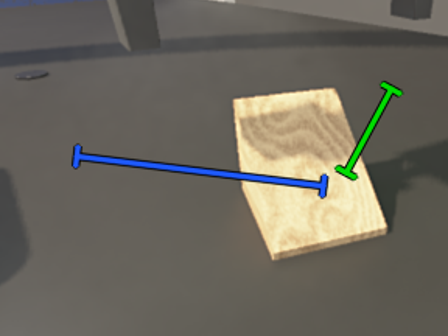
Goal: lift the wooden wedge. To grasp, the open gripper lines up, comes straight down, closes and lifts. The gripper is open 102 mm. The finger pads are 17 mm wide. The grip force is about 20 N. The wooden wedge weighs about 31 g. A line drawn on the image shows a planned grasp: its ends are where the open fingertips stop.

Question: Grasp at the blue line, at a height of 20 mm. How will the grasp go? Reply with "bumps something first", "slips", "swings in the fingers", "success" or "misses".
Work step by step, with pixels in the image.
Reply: Open fingertips: [76, 156] and [323, 186]
Way in: clear.
The fingers overlap it by 6 mm from their tips.
They meet a corner or a slope.
That's too steep for friction to hold.
Answer: slips
